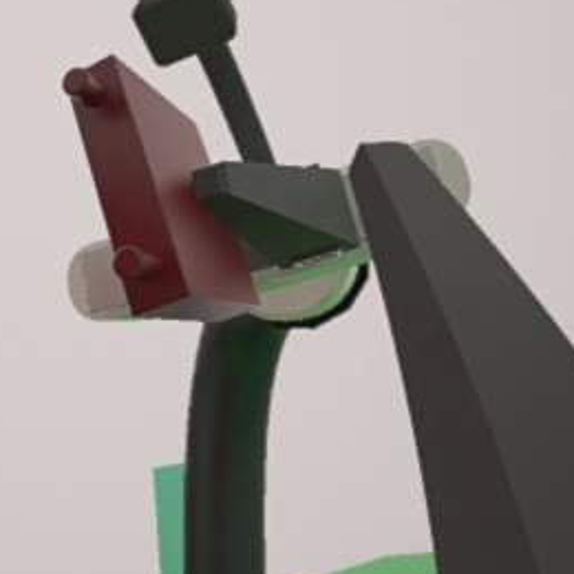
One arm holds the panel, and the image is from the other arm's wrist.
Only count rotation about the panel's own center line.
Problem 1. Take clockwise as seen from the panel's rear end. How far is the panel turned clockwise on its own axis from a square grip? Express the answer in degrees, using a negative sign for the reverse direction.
7

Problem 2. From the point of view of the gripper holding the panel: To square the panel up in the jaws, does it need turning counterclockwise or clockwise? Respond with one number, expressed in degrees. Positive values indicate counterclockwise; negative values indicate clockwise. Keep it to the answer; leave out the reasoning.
7

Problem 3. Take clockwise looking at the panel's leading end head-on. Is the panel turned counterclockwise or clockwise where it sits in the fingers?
counterclockwise

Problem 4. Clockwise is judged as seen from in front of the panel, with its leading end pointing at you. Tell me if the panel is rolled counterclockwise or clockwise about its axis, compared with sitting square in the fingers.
counterclockwise
